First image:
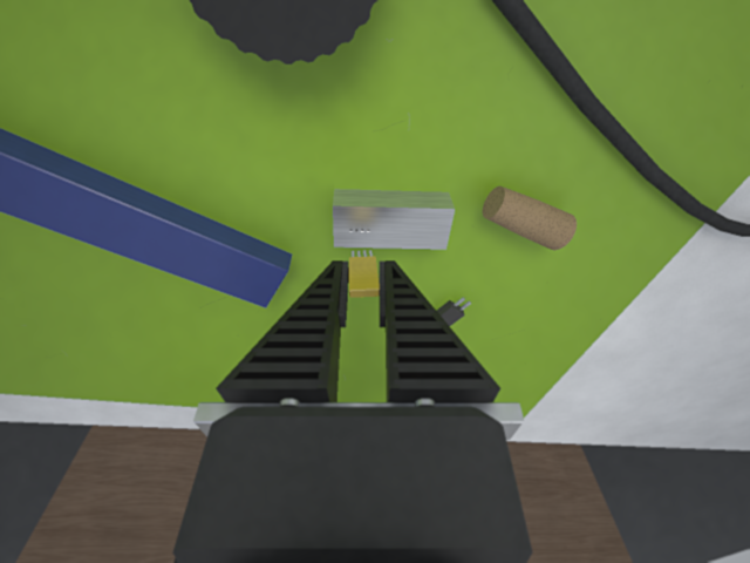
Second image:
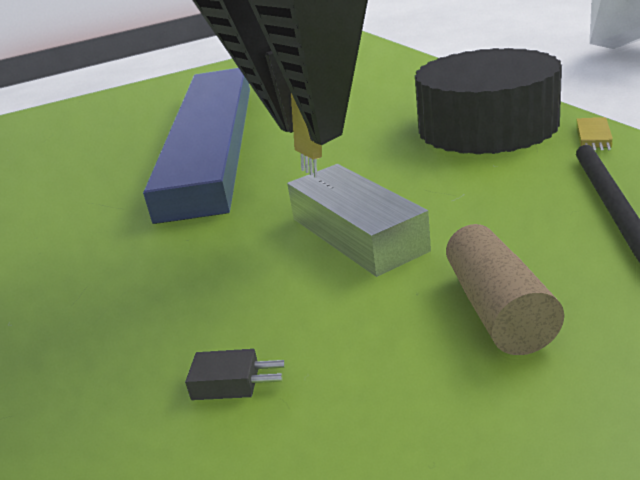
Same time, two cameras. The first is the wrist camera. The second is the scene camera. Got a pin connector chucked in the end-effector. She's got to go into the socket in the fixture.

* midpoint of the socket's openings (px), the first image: x=359, y=230
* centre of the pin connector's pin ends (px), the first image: x=361, y=251
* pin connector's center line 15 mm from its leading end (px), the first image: x=363, y=270
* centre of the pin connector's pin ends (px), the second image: x=309, y=173
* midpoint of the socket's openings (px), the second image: x=326, y=184
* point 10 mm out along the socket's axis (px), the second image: x=322, y=157
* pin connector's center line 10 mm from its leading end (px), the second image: x=307, y=145
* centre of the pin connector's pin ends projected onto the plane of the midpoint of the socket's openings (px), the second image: x=312, y=191
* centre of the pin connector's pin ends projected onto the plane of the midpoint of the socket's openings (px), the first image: x=361, y=242
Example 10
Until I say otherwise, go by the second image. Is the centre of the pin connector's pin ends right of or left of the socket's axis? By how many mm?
5.1 mm left
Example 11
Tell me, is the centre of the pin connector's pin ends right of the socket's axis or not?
no
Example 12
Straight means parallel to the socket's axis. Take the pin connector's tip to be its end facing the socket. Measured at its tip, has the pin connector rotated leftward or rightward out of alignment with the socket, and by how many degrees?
Leftward, 6°
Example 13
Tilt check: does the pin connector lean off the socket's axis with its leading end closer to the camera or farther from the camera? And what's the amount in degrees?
1° closer
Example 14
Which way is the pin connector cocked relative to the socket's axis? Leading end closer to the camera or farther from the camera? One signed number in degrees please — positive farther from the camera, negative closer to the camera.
-1
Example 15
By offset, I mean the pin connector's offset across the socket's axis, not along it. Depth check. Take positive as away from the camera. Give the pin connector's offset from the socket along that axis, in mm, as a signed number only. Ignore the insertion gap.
-3.9
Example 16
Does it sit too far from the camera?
No.
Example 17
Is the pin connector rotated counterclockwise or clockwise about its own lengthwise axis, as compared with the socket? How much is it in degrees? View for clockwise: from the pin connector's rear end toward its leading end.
3° counterclockwise
